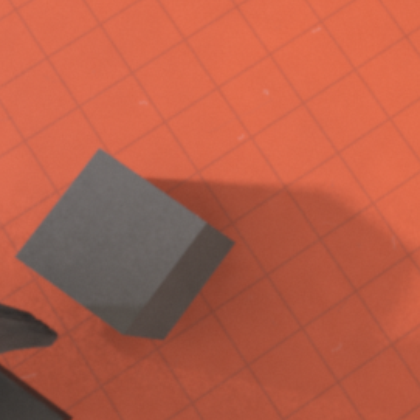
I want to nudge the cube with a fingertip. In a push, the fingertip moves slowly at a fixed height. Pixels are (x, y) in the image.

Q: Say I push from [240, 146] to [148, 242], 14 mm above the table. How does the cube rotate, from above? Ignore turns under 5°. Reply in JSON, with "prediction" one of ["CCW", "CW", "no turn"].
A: {"prediction": "no turn"}
